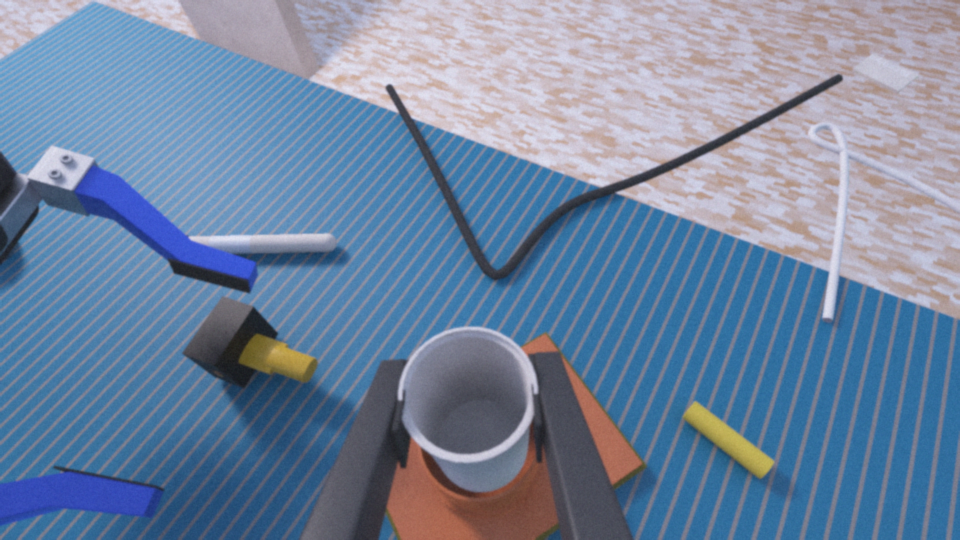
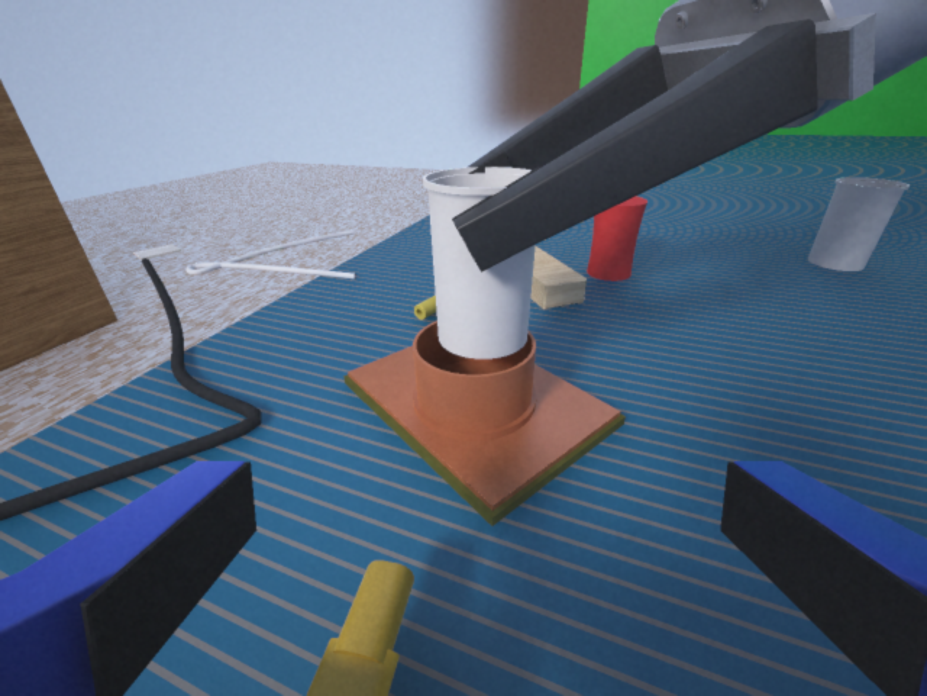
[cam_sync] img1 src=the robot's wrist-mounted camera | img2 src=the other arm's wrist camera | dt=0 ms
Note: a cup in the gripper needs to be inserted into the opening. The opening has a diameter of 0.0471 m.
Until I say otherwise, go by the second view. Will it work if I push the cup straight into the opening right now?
Yes. It's lined up and straight, so slide it straight in.

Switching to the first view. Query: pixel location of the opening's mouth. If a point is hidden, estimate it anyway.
[478, 434]

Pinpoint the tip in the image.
[481, 442]

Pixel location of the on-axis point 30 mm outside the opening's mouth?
[471, 411]

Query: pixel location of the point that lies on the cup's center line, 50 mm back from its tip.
[470, 401]

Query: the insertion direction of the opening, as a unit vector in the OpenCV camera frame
[0.07, 0.54, 0.84]

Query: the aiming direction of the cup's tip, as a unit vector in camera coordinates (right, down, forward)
[0.07, 0.54, 0.84]

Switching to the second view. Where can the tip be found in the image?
[482, 335]

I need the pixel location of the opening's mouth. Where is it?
[474, 341]

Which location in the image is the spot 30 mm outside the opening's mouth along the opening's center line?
[473, 271]

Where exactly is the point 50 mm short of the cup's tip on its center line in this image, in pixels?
[483, 209]

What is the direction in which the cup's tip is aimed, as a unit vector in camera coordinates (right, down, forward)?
[0.02, 0.86, 0.51]

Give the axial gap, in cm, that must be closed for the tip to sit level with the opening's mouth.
0.18 cm

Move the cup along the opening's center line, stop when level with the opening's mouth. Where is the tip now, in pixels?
[482, 339]

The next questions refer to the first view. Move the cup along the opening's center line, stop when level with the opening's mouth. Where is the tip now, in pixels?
[482, 444]
